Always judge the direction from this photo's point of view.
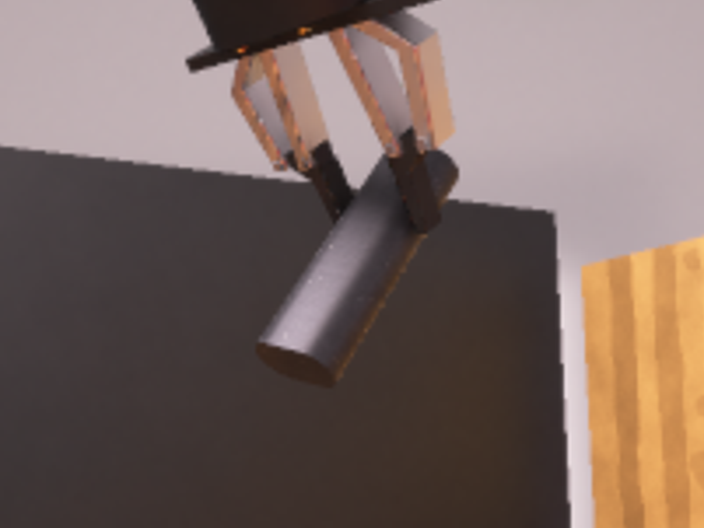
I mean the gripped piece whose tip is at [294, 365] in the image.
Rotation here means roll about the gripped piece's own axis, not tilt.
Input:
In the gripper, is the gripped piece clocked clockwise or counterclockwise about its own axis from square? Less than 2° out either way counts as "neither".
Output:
Clockwise
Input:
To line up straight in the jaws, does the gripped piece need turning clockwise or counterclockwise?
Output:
Counterclockwise
